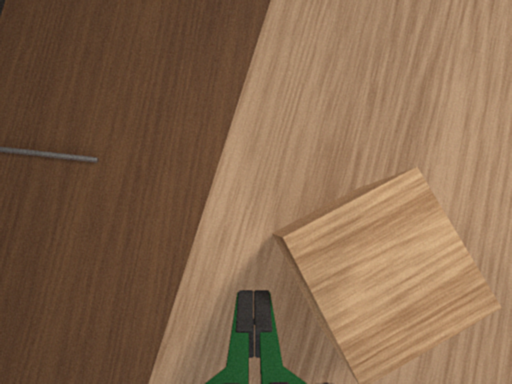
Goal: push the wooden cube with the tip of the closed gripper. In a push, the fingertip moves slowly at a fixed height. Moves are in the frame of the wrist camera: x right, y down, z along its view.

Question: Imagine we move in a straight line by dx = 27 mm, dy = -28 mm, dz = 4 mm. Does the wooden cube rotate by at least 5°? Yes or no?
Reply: Yes

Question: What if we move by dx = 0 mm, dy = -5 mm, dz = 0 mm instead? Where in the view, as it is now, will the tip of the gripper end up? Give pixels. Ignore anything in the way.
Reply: (253, 292)

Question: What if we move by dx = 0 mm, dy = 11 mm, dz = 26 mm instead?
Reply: (254, 303)

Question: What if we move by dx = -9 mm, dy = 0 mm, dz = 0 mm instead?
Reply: (234, 302)

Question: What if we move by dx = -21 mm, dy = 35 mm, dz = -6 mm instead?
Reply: (207, 383)

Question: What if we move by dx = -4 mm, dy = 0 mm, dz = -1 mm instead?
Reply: (246, 302)
